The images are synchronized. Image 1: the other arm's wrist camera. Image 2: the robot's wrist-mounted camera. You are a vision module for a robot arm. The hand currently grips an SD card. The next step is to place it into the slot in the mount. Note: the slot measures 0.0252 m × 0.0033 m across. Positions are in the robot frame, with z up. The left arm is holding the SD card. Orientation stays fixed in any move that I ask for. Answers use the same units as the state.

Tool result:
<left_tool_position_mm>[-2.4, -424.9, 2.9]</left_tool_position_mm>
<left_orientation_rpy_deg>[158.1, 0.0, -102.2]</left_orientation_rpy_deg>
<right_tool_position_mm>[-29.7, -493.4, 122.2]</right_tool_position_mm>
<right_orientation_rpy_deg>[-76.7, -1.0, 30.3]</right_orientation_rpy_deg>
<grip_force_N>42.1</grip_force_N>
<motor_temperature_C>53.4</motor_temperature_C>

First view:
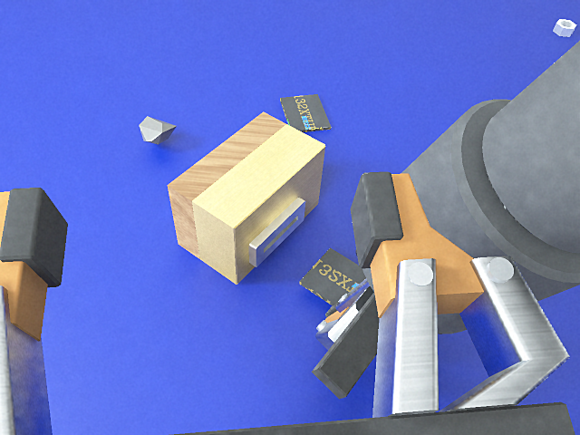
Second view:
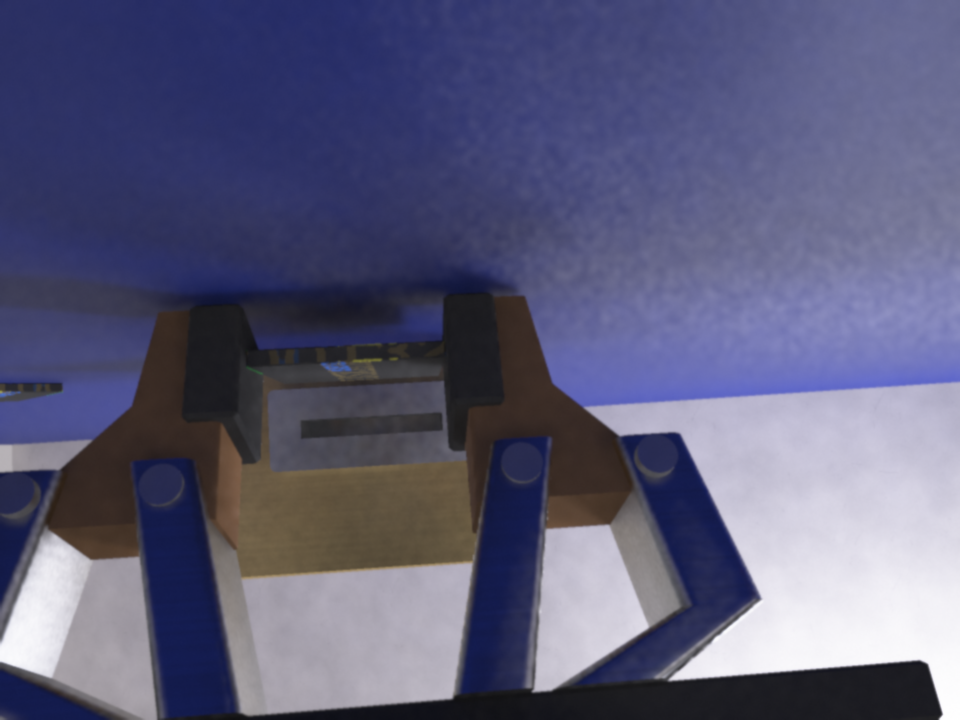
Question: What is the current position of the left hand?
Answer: [-2.4, -424.9, 2.9]
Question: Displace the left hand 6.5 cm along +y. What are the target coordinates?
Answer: [-2.4, -359.9, 2.9]
